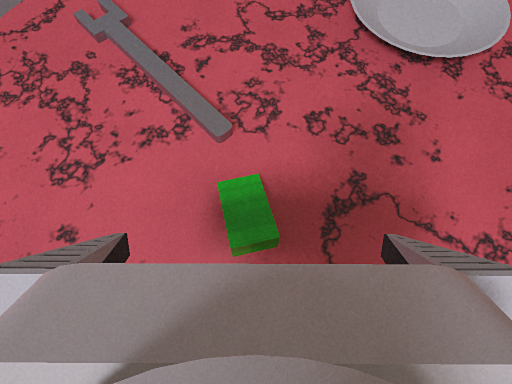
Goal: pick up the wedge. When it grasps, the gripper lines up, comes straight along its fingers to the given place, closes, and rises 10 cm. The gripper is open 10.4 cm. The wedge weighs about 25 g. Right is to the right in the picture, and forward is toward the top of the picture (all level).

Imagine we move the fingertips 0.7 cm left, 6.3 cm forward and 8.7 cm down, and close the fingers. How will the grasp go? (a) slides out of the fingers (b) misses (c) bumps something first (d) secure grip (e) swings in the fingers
b

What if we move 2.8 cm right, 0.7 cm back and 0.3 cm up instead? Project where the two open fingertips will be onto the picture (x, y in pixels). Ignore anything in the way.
(194, 258) and (458, 259)

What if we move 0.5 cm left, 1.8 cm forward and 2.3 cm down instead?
(139, 220) and (349, 221)
